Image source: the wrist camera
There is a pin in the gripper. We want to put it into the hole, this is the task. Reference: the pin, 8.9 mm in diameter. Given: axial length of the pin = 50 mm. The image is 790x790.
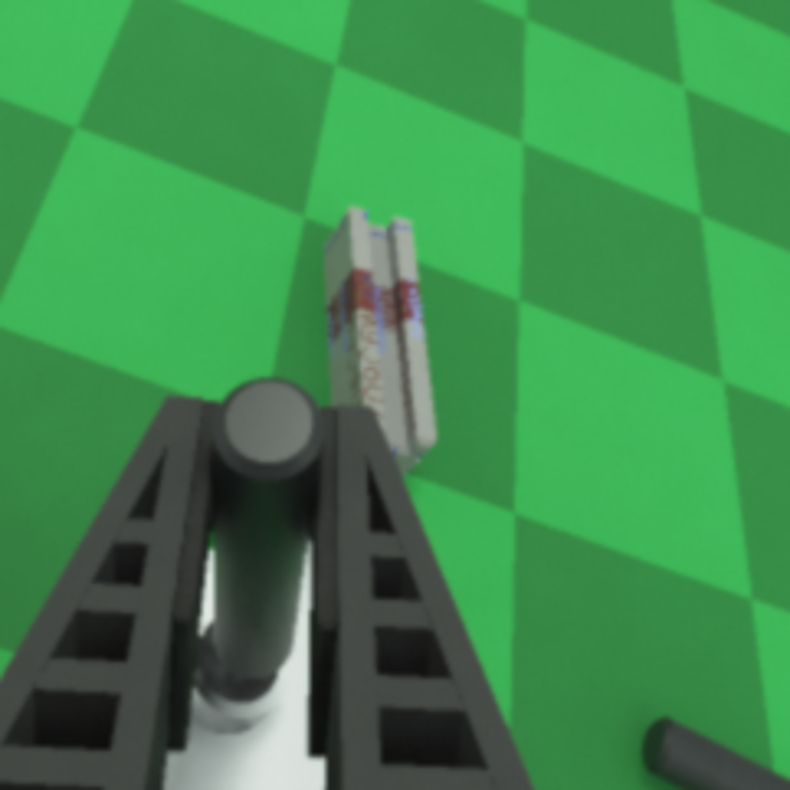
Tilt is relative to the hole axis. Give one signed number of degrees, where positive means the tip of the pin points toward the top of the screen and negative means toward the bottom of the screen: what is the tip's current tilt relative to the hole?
5

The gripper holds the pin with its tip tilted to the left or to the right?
The tip is tilted to the right.

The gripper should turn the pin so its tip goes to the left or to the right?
So the tip goes to the left.
